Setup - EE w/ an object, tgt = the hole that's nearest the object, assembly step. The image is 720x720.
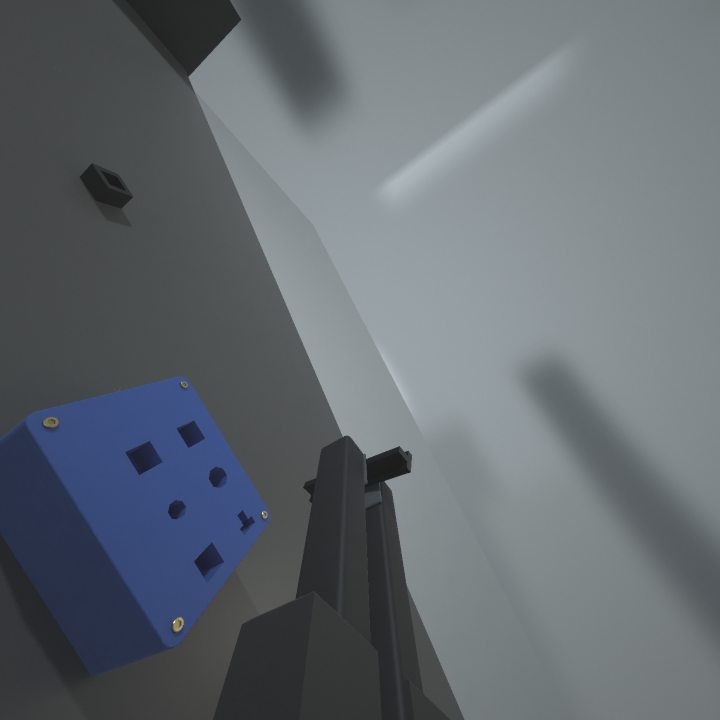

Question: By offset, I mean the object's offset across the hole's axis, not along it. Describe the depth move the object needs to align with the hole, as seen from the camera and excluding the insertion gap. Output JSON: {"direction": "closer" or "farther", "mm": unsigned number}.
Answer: {"direction": "farther", "mm": 1.6}

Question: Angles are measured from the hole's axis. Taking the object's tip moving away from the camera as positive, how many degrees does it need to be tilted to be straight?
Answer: -11.3°

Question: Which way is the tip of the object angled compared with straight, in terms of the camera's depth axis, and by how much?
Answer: Away from the camera, 11.3°

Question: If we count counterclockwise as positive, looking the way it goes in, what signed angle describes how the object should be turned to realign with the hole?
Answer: -16.8°

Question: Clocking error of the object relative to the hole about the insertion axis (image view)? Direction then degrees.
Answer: CCW 16.8 deg

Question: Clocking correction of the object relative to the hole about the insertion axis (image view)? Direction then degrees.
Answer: CW 16.8 deg

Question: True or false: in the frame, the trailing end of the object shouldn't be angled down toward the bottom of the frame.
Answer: True

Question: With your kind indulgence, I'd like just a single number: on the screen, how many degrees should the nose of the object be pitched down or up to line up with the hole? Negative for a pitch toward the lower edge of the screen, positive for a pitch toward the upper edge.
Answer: -4.2°

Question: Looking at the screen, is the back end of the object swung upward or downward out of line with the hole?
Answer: downward
